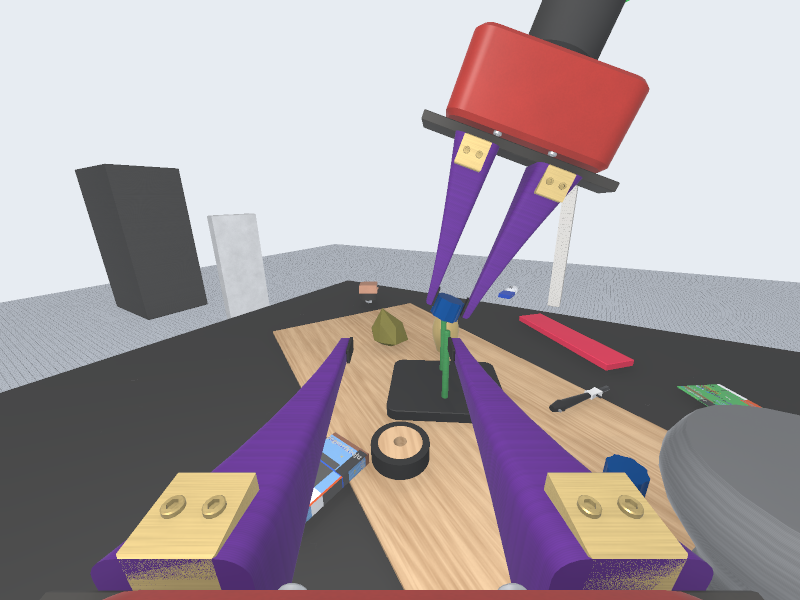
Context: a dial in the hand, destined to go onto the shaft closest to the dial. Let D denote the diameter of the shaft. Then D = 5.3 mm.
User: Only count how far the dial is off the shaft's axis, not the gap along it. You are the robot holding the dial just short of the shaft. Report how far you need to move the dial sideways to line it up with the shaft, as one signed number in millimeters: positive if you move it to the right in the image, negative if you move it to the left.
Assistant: +3.2 mm
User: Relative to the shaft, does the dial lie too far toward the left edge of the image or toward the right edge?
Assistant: It lies too far toward the left edge.
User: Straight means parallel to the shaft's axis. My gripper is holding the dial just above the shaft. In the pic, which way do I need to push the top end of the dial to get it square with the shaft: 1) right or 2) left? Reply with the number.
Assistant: 2
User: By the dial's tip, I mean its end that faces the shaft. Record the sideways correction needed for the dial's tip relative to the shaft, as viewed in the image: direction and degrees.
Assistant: Right, 21°
